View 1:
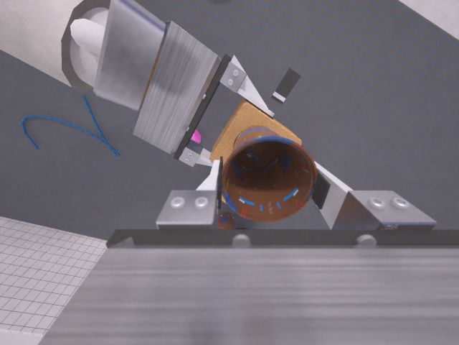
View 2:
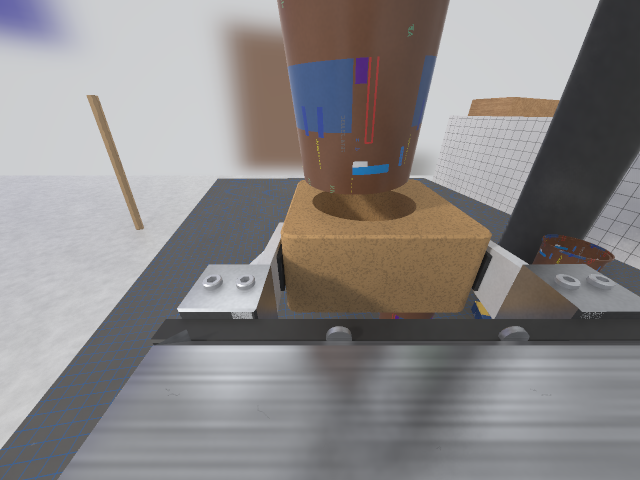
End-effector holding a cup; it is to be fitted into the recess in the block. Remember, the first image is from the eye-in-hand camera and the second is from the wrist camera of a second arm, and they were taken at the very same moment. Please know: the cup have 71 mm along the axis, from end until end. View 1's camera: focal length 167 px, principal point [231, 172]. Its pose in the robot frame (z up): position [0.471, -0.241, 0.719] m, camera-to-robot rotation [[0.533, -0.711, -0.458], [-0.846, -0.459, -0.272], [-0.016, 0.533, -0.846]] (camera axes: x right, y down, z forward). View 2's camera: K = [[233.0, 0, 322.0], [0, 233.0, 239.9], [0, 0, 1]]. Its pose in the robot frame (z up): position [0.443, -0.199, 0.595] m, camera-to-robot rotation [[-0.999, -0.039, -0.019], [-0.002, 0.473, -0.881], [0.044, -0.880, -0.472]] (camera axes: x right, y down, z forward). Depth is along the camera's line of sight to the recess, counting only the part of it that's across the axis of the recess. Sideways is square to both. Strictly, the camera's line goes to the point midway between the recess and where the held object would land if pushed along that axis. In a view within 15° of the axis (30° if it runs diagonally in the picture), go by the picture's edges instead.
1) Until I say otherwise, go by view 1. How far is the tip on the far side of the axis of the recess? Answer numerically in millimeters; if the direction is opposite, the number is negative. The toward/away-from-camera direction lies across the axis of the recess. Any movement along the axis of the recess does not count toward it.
-4.9

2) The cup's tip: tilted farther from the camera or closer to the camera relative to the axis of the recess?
farther

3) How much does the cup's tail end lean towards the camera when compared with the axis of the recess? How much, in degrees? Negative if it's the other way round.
+6

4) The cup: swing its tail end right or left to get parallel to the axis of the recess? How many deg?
right, 1°
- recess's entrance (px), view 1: [254, 148]
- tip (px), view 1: [256, 147]
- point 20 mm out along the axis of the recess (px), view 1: [257, 156]
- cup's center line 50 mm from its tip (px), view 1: [262, 169]
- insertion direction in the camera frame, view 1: [0.00, -0.50, 0.87]
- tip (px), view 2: [355, 174]
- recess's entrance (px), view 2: [362, 200]
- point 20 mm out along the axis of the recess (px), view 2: [367, 151]
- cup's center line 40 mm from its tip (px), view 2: [359, 41]
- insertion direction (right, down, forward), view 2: [0.00, 0.88, 0.48]
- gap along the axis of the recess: 11.9 mm
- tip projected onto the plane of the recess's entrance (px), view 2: [353, 203]
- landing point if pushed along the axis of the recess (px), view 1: [254, 143]

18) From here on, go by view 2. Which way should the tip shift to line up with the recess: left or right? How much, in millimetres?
right, 3.8 mm
